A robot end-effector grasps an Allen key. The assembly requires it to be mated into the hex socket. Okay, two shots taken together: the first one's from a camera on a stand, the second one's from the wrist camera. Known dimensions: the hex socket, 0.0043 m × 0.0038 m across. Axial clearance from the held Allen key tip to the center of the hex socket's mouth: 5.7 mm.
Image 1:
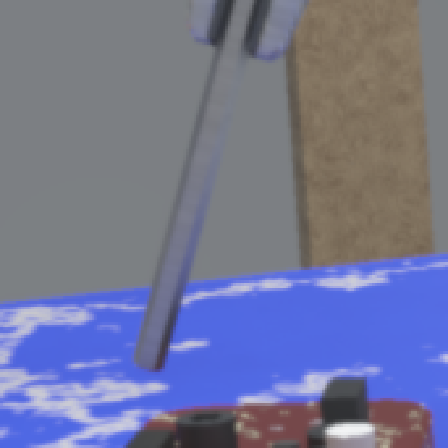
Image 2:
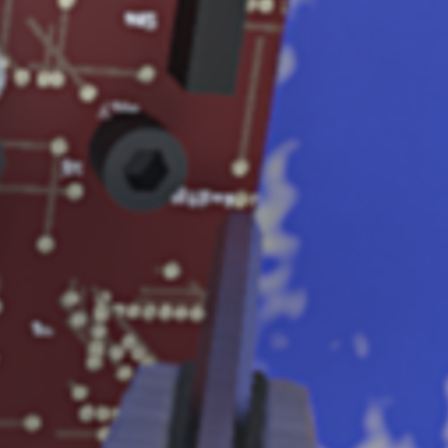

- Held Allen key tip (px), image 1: [147, 367]
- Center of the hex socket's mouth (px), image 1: [205, 417]
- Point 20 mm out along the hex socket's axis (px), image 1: [191, 251]
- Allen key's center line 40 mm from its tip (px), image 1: [233, 46]
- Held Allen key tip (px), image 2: [240, 230]
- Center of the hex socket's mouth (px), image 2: [146, 170]
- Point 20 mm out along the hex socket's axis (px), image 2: [214, 251]
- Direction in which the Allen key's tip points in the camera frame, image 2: [0.03, -0.26, 0.97]
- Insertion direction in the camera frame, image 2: [-0.30, -0.30, 0.91]
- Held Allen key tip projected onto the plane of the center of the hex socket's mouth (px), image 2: [220, 208]
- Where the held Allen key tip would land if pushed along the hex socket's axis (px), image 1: [151, 413]

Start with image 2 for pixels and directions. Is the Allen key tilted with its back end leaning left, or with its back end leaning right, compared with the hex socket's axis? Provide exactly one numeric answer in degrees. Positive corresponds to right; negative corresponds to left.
-20

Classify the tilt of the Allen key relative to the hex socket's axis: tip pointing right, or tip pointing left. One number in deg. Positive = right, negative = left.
20

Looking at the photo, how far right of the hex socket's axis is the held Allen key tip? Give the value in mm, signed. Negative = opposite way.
6.6

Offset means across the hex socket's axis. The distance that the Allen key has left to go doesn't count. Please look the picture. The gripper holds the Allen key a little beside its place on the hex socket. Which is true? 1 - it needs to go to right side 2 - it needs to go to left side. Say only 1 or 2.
2

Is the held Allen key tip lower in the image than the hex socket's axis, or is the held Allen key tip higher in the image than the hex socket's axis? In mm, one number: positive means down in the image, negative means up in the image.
4.1

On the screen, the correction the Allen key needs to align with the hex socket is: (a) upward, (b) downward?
(a) upward

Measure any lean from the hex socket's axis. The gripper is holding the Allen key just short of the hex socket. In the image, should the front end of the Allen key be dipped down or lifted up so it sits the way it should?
up

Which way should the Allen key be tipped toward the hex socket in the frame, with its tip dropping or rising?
rising

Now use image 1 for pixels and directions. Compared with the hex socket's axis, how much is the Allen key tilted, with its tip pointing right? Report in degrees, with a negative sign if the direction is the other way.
-19

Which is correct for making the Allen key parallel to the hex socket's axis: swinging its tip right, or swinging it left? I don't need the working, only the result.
Right
